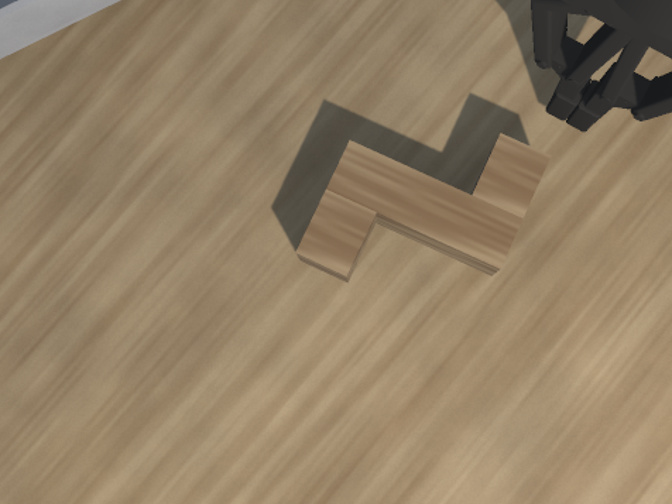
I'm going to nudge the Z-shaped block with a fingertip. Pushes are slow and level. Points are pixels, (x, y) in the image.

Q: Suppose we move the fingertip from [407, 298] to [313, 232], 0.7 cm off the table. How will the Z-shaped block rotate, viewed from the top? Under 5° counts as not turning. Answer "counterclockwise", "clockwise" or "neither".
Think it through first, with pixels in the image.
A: In the image, it goes mostly left.
The center of mass is at [422, 209].
The push's line passes below the center of mass.
Pushing left, below the center of mass, turns it clockwise.
Answer: clockwise
